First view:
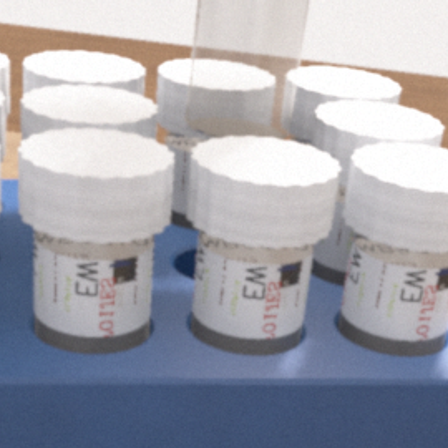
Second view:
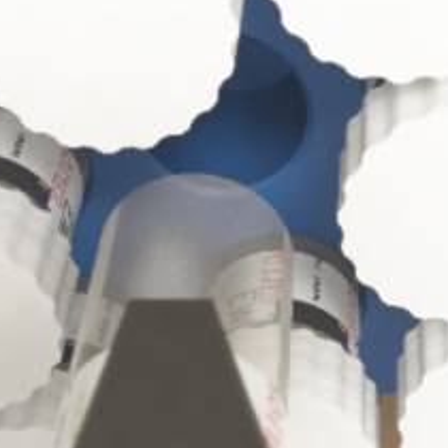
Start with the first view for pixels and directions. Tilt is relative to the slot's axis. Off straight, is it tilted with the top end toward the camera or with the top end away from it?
Top away
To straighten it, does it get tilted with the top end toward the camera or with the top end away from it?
Top toward
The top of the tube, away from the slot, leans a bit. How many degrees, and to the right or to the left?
1.7° to the right
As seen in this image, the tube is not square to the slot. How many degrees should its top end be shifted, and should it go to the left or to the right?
1.7 degrees, to the left
